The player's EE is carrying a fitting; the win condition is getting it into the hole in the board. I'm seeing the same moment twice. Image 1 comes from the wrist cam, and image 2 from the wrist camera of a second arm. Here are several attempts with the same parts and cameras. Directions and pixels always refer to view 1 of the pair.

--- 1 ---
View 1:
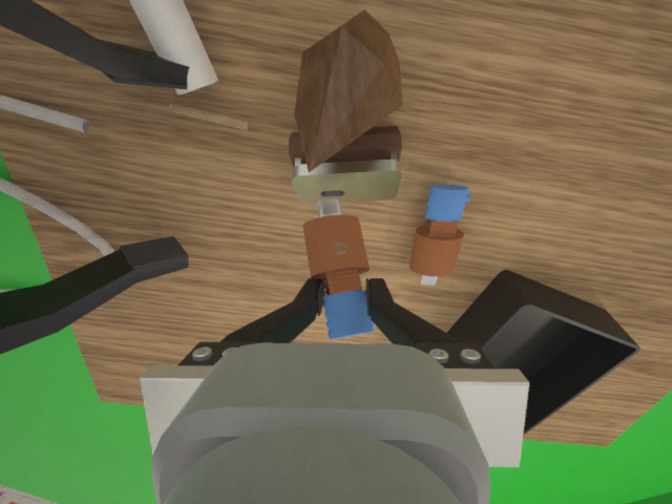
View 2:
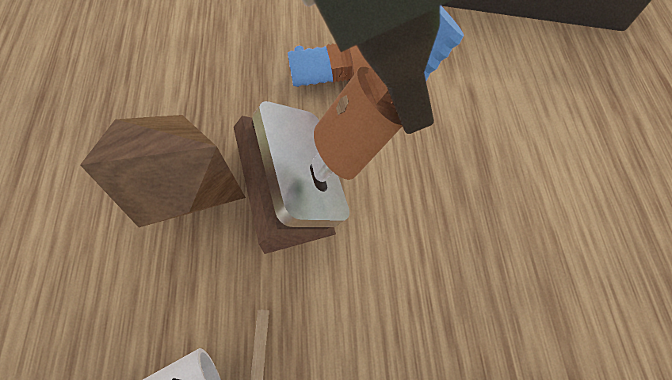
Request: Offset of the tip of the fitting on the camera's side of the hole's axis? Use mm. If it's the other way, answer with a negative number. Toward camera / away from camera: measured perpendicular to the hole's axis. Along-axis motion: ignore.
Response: 6.7
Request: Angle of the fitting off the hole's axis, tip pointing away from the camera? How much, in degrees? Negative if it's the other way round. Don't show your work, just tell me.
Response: 1
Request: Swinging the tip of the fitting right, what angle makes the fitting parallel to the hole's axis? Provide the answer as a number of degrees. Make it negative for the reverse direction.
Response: 8
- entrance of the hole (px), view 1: (332, 193)

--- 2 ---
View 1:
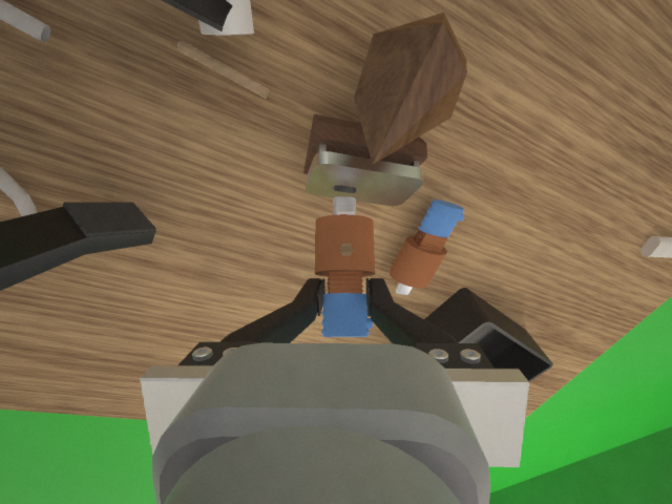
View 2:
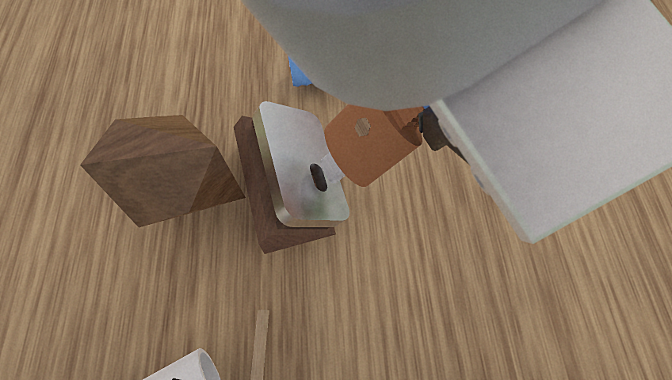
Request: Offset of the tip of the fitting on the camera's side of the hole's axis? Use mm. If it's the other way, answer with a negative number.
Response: -1.6
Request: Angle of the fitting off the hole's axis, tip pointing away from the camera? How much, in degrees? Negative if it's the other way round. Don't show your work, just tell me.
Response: -2
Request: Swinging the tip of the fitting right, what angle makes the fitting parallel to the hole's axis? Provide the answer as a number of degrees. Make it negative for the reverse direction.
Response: 1
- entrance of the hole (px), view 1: (345, 189)

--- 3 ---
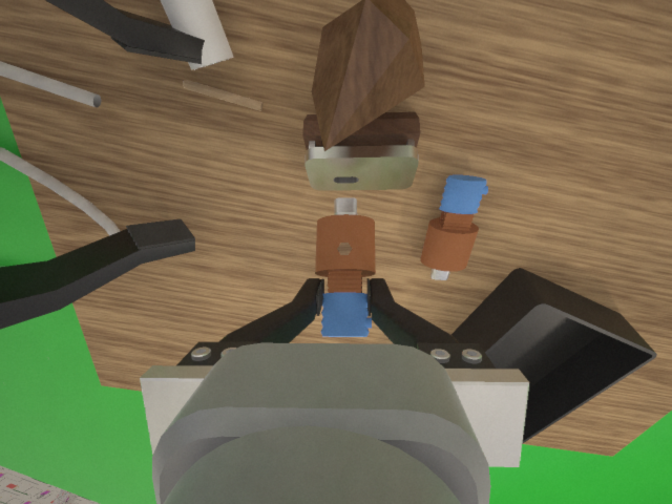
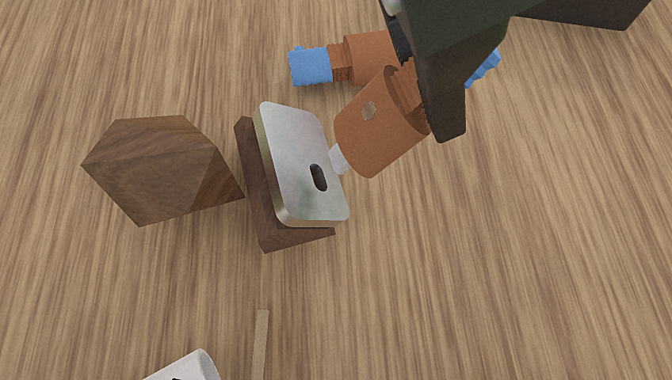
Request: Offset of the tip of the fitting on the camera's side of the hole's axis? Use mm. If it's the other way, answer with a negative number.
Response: 0.0
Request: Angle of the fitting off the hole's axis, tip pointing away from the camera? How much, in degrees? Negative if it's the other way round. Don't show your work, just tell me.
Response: 0
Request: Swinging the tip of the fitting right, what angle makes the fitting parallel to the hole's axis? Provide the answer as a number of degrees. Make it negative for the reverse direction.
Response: 0
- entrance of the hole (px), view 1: (345, 180)

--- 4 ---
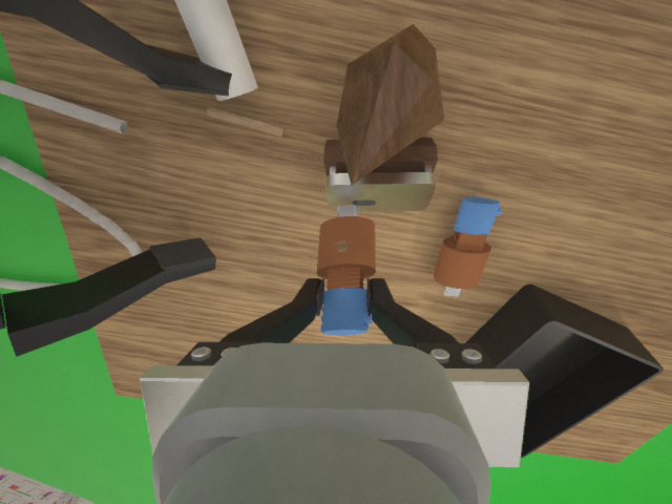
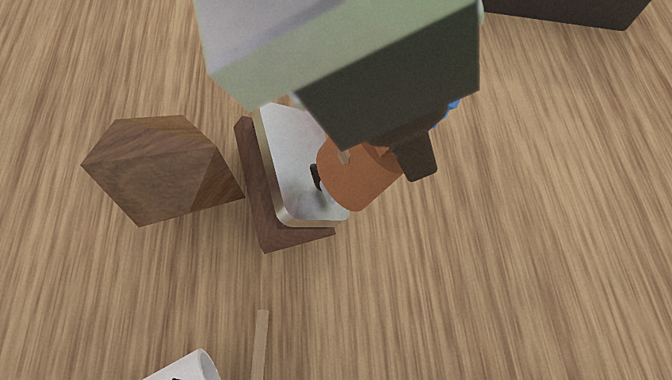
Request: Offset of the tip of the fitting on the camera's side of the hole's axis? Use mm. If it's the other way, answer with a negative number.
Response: -0.1
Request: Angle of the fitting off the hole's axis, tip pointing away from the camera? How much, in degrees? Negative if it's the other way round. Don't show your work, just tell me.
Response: 12
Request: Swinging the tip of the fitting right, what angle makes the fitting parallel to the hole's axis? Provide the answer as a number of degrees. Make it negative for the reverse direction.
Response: -1
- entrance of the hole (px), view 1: (363, 203)

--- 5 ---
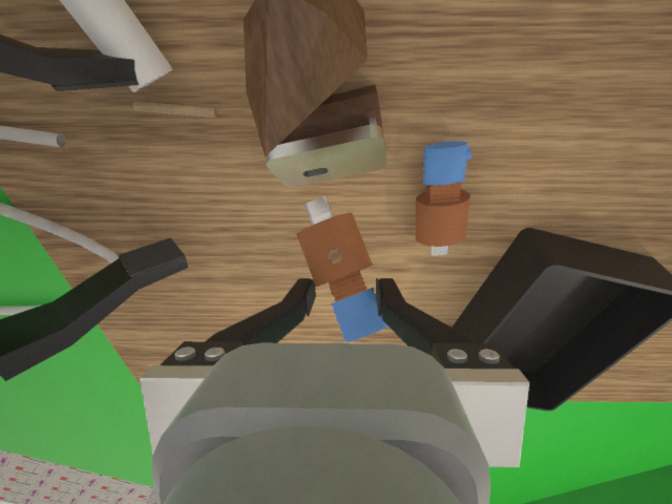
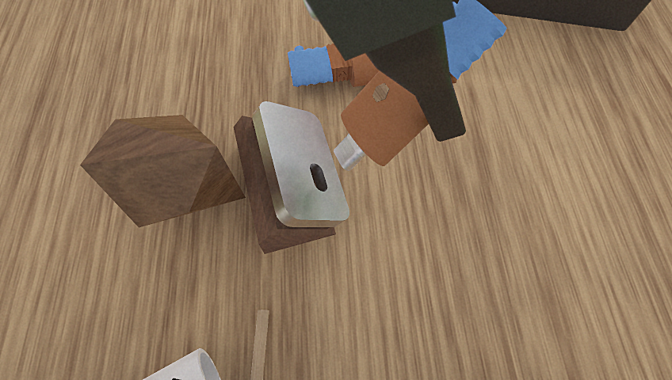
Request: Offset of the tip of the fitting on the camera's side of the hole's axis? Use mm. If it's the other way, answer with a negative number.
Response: 0.3
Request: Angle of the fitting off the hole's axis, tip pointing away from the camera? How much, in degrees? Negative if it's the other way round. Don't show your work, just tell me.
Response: -7
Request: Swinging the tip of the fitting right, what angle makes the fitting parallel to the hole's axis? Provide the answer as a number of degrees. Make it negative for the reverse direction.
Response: 14
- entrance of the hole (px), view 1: (315, 172)
